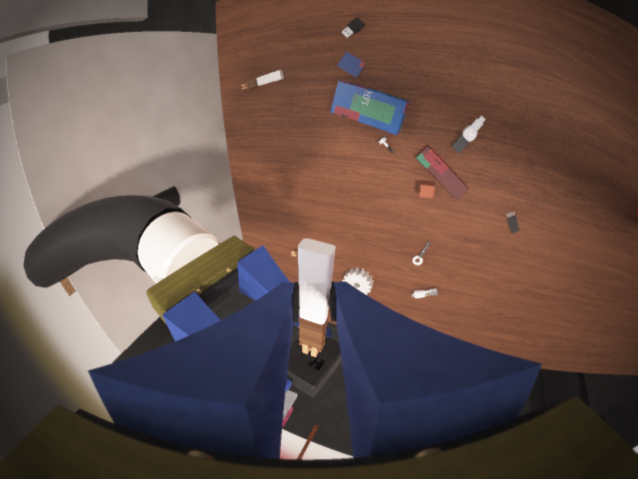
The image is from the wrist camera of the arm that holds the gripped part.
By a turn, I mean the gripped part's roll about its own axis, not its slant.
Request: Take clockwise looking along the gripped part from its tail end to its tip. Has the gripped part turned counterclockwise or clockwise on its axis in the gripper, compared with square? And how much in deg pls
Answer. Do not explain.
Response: 22° clockwise
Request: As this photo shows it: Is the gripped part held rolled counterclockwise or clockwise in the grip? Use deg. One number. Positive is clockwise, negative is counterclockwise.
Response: 22
